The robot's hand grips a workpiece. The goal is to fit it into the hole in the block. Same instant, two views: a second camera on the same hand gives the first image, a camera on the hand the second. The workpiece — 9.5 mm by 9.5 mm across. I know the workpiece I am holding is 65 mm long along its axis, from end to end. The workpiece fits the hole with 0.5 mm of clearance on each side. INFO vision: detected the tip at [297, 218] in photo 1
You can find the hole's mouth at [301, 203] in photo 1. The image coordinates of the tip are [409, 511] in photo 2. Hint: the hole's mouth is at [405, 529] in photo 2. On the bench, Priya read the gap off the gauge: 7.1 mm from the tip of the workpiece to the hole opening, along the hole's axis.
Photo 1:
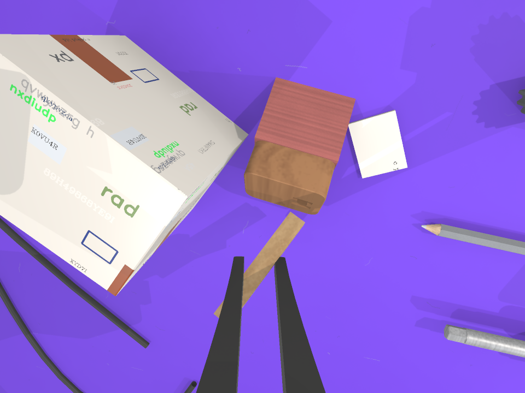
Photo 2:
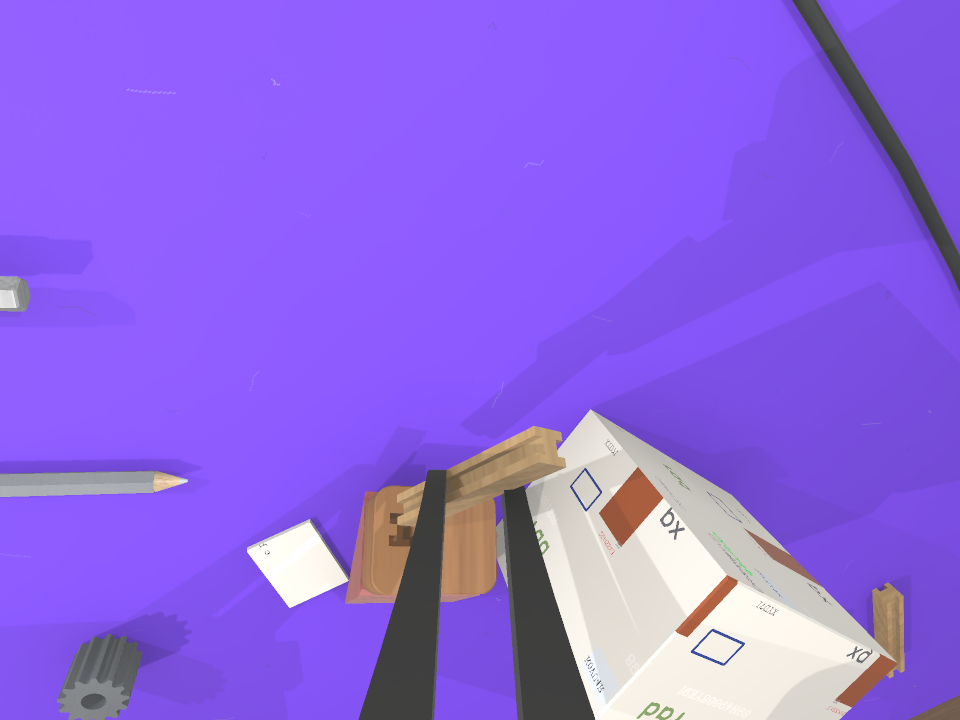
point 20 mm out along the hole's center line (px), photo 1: [291, 238]
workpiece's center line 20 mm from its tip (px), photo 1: [275, 248]
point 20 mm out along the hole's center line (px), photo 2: [419, 523]
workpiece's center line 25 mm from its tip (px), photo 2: [456, 490]
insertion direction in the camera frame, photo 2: [-0.33, 0.33, 0.89]
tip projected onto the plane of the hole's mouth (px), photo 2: [405, 513]
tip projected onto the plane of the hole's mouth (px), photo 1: [300, 206]

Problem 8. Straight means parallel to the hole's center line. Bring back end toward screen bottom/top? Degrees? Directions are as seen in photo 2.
Toward screen bottom, 9°

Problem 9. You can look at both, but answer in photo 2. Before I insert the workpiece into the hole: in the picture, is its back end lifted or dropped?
Lifted

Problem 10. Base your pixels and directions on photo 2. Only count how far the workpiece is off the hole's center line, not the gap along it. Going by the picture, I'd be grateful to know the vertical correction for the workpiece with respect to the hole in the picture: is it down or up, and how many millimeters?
Down, 5.1 mm

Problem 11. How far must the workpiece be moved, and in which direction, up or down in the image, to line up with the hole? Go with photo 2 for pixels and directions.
5.1 mm down

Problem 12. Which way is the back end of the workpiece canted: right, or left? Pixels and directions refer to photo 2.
It's canted right.

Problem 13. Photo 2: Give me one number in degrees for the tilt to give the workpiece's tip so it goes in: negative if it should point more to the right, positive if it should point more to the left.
-20°

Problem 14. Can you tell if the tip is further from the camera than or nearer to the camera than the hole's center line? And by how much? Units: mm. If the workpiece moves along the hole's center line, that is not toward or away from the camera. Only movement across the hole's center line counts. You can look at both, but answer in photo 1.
5.1 mm further
